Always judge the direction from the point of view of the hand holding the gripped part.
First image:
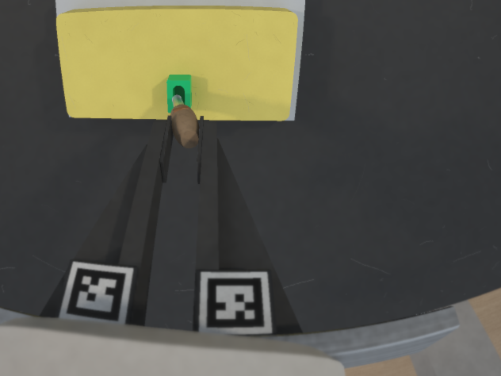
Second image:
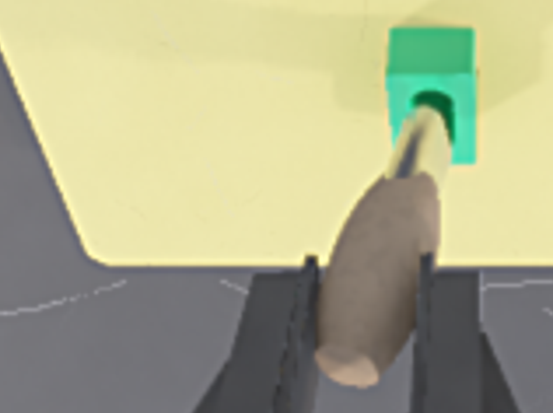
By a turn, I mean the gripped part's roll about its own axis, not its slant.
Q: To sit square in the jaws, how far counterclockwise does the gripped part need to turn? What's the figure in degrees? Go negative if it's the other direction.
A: -11

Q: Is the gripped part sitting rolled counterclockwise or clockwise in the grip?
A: counterclockwise
